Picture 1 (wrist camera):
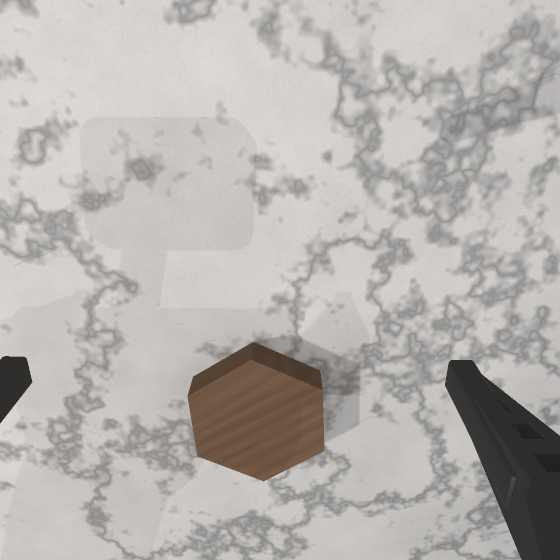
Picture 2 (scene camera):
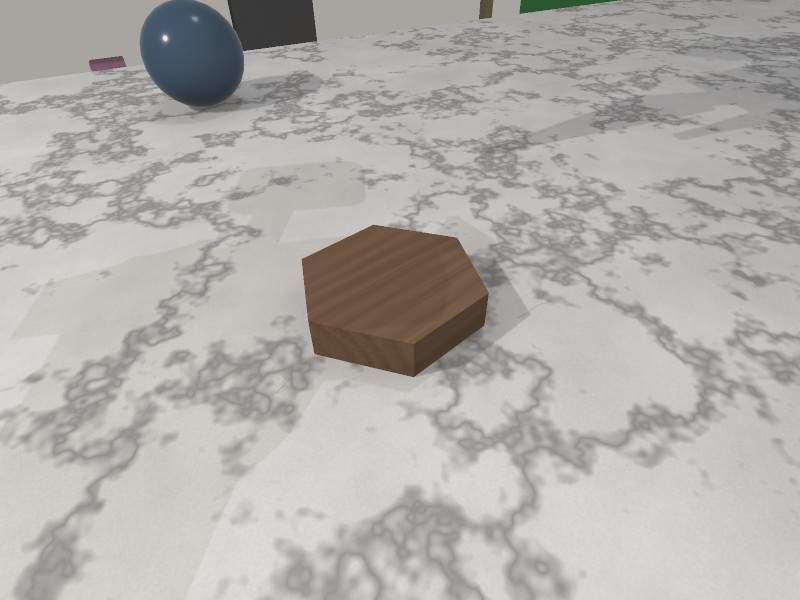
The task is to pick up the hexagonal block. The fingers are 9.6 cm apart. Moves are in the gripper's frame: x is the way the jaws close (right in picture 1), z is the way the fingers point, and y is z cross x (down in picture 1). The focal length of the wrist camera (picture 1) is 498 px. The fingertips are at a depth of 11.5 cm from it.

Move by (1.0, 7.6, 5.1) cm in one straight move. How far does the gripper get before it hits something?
All the way

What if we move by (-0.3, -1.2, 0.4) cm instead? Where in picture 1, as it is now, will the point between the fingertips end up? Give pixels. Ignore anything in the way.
(223, 315)

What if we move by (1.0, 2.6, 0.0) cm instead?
(282, 457)
